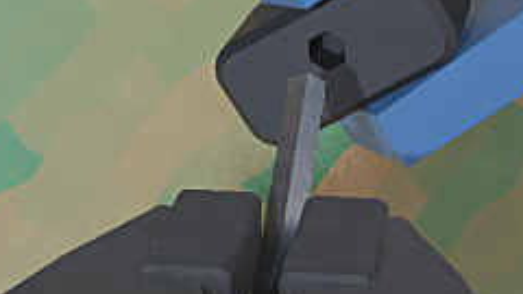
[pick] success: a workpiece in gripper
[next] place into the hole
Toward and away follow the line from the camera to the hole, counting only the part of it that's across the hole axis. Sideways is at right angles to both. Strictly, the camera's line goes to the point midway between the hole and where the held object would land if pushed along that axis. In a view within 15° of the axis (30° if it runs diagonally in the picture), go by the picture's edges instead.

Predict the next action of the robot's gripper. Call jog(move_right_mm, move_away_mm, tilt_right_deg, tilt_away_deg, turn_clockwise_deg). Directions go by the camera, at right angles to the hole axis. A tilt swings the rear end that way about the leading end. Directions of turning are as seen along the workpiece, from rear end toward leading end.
jog(0.0, 0.1, -15, -20, -10)

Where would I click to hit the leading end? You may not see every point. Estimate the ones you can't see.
(307, 85)

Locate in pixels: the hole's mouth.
(327, 51)

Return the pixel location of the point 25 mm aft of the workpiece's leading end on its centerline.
(276, 276)

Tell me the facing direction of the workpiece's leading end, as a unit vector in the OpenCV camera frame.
[0.02, -0.67, 0.74]

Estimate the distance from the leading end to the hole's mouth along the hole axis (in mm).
11 mm

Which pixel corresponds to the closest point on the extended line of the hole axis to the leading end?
(306, 85)

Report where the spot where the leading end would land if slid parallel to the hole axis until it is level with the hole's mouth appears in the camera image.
(327, 50)

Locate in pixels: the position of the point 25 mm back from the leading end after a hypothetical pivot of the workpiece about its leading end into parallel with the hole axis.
(247, 187)
